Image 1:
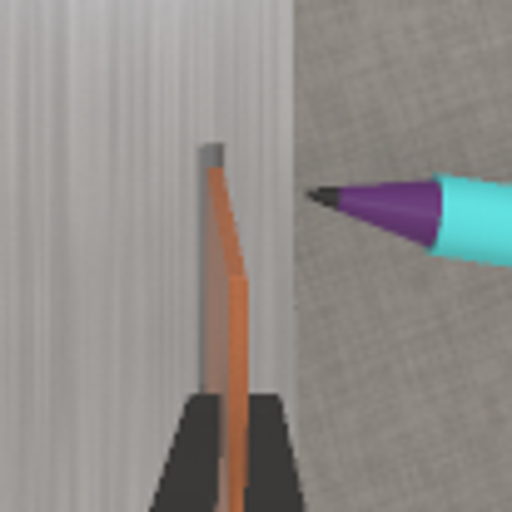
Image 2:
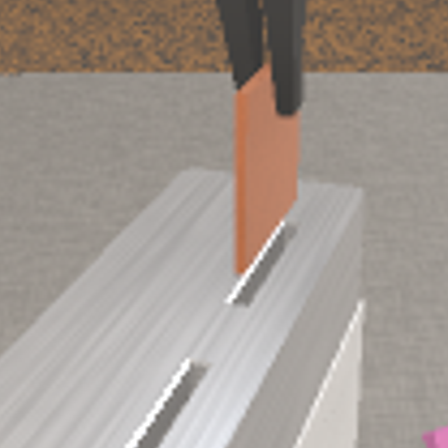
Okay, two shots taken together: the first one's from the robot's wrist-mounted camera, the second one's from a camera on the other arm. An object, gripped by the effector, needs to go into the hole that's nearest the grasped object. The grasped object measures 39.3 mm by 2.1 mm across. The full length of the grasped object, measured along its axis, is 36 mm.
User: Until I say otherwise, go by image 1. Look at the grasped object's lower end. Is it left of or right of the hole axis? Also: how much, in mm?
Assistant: 0.0 mm
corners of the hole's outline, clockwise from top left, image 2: (285, 220), (299, 222), (246, 304), (230, 302)
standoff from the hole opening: 5.7 mm
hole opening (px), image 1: (211, 291)
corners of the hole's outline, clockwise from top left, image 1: (200, 148), (223, 147), (223, 433), (200, 435)
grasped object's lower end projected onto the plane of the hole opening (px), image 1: (211, 291)
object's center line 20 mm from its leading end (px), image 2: (269, 141)
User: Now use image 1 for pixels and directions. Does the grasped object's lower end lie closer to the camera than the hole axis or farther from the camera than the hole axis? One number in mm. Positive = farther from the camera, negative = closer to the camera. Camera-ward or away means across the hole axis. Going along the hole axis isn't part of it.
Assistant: 0.0
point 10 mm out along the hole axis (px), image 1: (216, 324)
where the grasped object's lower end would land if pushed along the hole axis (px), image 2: (267, 259)
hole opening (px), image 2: (267, 259)
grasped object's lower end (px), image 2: (267, 233)
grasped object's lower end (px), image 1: (214, 309)
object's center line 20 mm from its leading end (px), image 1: (226, 384)
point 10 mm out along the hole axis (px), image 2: (268, 214)
